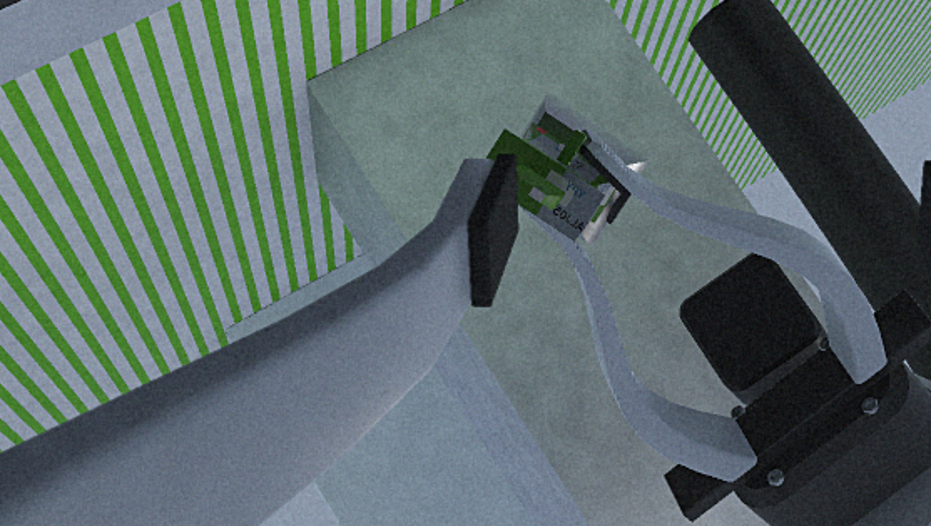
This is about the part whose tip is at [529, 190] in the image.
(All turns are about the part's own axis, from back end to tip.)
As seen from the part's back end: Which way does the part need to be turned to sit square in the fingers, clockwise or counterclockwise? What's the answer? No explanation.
Counterclockwise
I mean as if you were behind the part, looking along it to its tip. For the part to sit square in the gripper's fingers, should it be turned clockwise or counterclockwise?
Counterclockwise
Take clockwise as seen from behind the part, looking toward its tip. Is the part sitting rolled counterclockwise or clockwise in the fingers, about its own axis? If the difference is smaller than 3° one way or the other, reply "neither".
Clockwise
